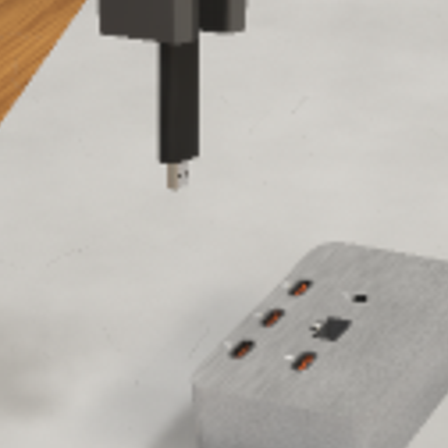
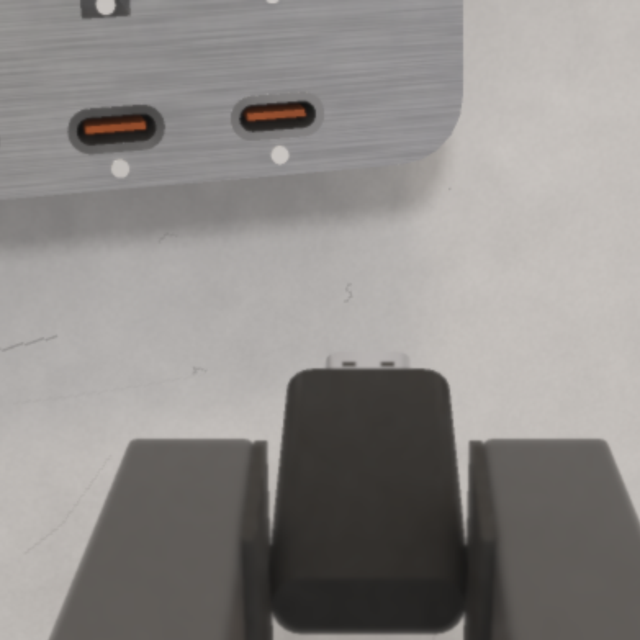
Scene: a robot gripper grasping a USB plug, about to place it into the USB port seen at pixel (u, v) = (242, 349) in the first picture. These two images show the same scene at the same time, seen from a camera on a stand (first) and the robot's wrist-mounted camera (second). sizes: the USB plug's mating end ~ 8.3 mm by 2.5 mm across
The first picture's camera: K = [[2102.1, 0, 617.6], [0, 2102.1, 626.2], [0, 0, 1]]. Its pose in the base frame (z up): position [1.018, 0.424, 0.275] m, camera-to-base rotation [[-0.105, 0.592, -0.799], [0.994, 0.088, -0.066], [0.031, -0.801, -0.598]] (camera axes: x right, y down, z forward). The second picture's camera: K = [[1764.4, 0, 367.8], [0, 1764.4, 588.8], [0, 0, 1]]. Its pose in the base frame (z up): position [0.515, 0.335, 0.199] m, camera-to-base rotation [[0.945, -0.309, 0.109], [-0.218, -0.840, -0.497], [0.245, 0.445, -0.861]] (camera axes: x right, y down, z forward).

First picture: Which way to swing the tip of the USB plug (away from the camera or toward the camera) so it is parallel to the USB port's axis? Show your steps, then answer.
If it were straight, the USB plug would be seen about 65° from end-on
It's seen about 78° from end-on
Its rear end leans 78 - 65 = 13° away from the camera, so its tip points toward the camera
Answer: Away

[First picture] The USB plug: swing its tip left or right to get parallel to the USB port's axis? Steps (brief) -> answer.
Tip at [178, 187]
30 mm back along its center line: [178, 65]
If it were straight, that would be at [166, 73]
The difference has a component of 12.1 px right
At about 4.16 px/mm, that's 12.1 / 4.16 = 2.9 mm
Its rear end leans asin(2.9 / 30) = 6° that way, so its tip points left
Answer: Right

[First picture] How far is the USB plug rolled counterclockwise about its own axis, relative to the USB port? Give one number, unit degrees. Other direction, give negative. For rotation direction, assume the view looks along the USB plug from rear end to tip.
-1

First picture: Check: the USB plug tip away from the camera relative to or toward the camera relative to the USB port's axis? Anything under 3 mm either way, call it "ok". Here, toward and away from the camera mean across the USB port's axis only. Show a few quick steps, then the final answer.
The first picture: tip at [178, 187], USB port at [242, 349]
The second picture: tip at [368, 363], USB port at [277, 116]
Let g be the gap along the axis, d the offset away from the first picture's camera, and s the offset to the right in the first picture
s ≈ -12.2 mm
In the first picture it looks 41.2 mm out along the axis: 0.87 g + 0.49 d + 0.01 s = 41.2
In the second picture it looks -9.8 mm across the axis (right is positive): -0.98 d + 0.2 s = -9.8
Solving: g = 43.3 mm, d = 7.5 mm
Answer: Away
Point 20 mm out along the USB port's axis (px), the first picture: [236, 280]
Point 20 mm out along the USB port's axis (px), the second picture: [316, 157]
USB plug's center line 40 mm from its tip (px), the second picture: [368, 559]
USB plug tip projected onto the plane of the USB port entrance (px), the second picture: [278, 240]
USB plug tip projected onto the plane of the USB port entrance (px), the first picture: [193, 338]
